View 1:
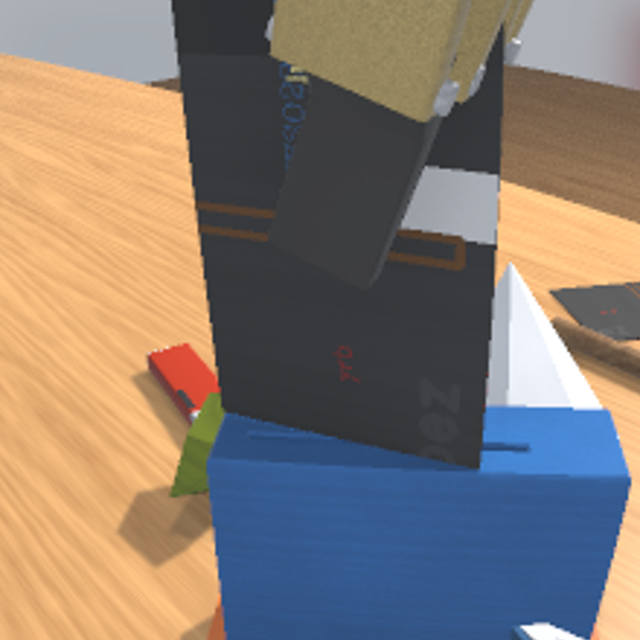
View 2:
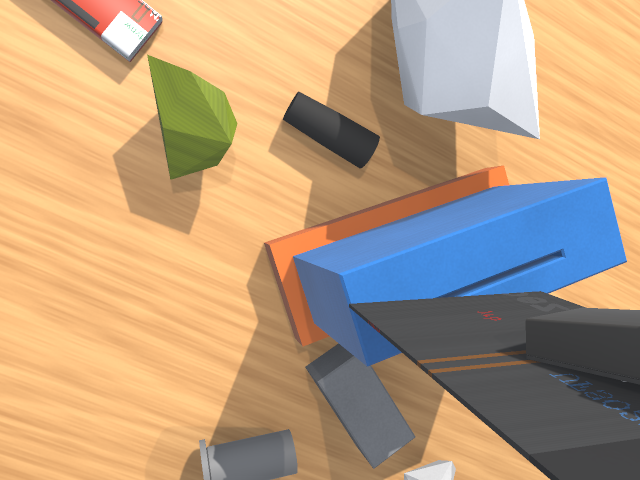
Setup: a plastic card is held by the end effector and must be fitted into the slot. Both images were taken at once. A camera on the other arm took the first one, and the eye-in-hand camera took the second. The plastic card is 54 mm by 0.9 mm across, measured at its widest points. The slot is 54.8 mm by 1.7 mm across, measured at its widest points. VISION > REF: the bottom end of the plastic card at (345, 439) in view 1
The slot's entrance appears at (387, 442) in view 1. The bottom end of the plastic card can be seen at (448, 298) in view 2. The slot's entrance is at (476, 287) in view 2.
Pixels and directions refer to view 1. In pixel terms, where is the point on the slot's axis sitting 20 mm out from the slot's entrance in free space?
(390, 352)
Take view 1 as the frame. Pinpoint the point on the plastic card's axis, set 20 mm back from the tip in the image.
(342, 354)
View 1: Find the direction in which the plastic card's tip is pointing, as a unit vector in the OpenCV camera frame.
[0.06, 0.85, 0.52]
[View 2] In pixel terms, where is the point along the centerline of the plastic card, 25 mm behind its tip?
(502, 326)
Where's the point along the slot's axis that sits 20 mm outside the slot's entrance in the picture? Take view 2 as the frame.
(520, 298)
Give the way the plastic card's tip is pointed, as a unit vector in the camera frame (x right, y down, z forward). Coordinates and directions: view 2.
[-0.24, -0.14, 0.96]
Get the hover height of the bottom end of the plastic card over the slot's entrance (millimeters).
0
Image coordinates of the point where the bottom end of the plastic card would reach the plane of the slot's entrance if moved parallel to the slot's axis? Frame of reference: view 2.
(448, 298)
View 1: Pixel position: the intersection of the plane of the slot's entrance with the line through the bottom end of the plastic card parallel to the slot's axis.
(345, 440)
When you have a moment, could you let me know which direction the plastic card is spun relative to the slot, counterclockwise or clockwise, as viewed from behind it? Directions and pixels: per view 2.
Clockwise
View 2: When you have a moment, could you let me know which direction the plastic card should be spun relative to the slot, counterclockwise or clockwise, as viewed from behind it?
Counterclockwise
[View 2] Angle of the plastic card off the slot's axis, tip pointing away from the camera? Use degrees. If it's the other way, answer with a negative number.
-2
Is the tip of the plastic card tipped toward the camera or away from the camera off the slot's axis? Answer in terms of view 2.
toward
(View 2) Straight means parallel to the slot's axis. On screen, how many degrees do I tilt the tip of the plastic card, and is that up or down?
5°, down
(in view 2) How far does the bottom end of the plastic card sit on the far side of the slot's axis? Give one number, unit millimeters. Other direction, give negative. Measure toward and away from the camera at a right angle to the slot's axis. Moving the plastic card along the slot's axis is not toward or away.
-7
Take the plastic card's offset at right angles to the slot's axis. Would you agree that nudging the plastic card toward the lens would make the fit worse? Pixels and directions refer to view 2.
Yes
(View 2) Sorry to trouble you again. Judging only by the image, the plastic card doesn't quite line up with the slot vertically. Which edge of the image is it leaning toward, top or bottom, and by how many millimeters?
Bottom, 5 mm
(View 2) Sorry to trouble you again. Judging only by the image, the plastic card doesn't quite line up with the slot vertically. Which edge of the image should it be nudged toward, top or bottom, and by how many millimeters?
Top, 5 mm
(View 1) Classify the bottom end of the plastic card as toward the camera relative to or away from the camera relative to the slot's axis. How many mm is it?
0 mm
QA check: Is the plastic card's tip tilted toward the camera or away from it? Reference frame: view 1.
The tip is tilted 5° away from the camera.
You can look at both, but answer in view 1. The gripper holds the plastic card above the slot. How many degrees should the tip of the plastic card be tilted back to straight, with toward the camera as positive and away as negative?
+5°
